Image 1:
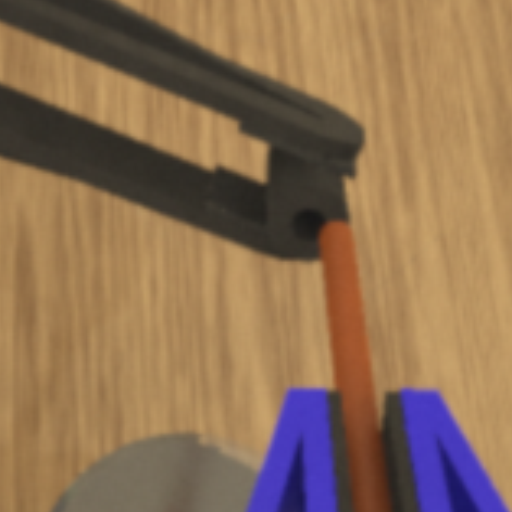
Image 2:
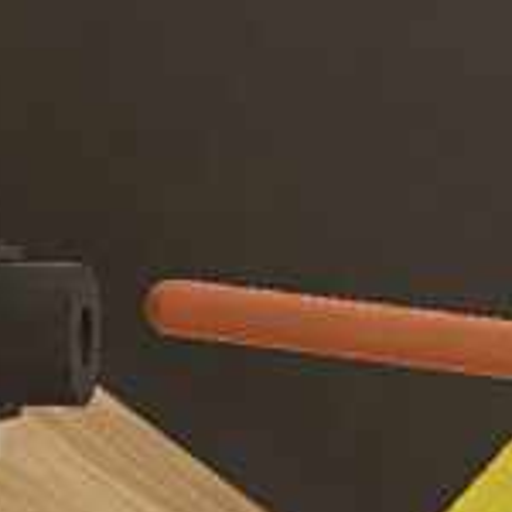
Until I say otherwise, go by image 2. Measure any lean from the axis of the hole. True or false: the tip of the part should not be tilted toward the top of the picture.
True
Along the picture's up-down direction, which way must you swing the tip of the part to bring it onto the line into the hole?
Downward
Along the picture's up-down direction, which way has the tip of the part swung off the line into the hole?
Upward
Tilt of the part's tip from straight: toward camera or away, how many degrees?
Toward, 3°
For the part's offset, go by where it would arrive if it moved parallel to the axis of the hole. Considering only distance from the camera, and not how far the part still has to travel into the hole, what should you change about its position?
Move it closer to the camera
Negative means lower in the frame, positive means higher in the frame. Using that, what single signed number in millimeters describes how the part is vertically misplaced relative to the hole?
+3.2 mm
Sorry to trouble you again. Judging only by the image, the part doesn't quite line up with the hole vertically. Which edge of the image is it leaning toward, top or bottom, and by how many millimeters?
Top, 3.2 mm
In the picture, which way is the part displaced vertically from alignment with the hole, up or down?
Up
